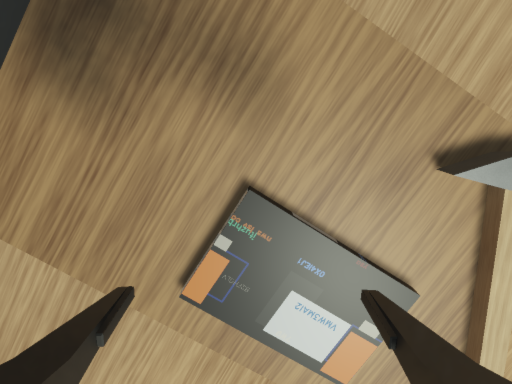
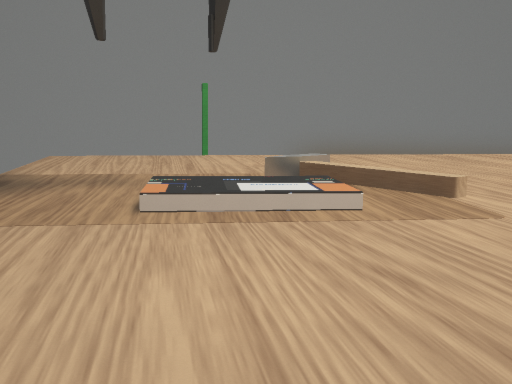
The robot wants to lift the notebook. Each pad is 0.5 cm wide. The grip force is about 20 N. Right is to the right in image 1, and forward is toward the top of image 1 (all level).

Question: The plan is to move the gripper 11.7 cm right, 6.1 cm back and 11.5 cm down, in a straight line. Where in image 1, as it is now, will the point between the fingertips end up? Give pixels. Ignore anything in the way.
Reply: (404, 285)

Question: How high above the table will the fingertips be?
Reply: -0.1 cm

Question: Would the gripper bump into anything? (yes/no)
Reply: yes

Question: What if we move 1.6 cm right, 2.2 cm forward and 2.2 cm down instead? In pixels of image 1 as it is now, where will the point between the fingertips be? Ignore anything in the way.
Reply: (285, 221)

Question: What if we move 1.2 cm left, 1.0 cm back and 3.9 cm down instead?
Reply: (225, 271)
